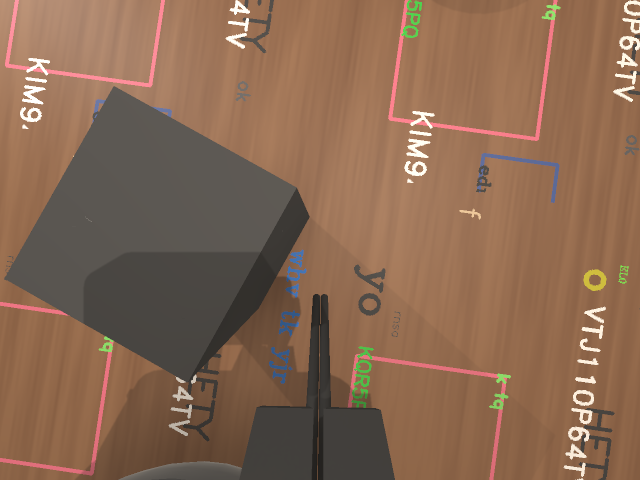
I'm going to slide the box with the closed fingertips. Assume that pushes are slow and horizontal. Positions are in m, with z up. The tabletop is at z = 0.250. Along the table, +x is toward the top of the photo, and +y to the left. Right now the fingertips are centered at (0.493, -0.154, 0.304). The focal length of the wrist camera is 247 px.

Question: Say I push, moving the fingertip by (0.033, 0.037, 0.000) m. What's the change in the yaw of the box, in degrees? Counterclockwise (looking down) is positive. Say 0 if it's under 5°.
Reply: 13

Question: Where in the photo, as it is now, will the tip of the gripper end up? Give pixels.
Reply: (235, 228)
